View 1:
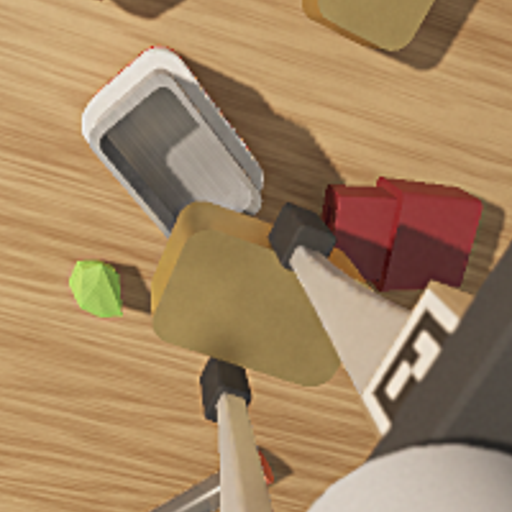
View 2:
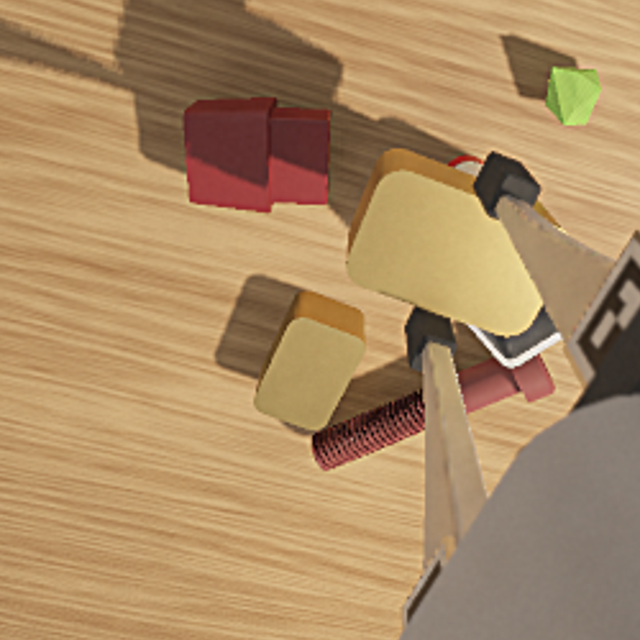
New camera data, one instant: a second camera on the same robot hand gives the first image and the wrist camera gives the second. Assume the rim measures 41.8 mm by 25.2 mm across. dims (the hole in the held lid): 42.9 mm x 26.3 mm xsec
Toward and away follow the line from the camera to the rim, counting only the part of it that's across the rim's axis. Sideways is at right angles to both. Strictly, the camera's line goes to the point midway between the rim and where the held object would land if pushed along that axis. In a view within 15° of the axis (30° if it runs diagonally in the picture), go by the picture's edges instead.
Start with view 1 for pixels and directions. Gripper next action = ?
Tilt the held lid's back end 2° towards the camera, pivoting on its leading end. Twist it 30° clockwise, as seen from its back end. Shift the held lid 10.1 mm left and 29.7 mm towards the camera. Then push it straight on.
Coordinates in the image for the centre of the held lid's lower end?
(249, 276)
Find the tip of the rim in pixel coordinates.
(176, 171)
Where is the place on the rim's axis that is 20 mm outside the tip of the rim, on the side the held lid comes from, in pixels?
(180, 193)
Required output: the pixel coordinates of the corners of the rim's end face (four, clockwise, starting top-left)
(81, 137), (163, 67), (267, 204), (188, 262)
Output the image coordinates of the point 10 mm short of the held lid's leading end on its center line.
(256, 294)
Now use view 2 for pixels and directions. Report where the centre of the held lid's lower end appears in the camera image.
(446, 226)
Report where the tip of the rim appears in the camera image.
(505, 300)
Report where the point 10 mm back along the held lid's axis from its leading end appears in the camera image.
(452, 241)
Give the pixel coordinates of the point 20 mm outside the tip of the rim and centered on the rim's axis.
(523, 341)
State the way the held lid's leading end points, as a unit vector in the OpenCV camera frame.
[0.01, -0.37, 0.93]
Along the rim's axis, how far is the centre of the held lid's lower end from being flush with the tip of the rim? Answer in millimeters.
6.1 mm
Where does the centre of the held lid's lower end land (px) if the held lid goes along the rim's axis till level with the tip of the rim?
(443, 217)
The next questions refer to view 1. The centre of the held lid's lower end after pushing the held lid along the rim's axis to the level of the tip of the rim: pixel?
(246, 267)
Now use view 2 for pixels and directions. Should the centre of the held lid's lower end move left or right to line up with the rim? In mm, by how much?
7.0 mm right
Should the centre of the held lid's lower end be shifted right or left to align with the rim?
Right
